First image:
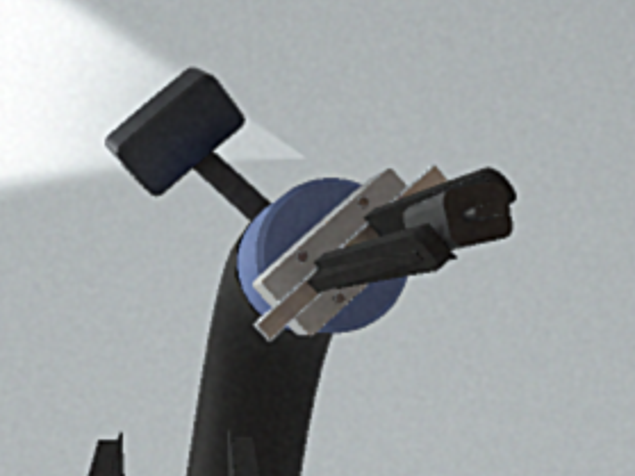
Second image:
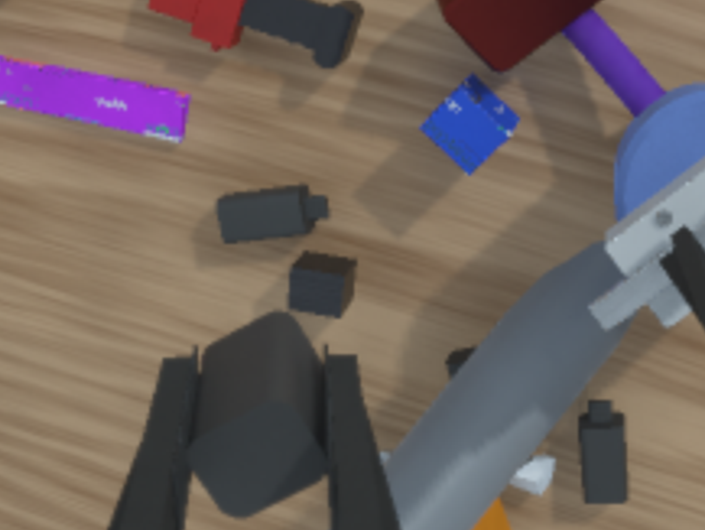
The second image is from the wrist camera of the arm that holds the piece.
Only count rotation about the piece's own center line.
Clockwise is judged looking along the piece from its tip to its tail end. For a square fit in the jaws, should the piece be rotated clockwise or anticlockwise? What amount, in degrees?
anticlockwise, 29 deg
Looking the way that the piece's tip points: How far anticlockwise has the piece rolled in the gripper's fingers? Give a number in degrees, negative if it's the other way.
29
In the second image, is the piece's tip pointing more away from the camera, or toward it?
away
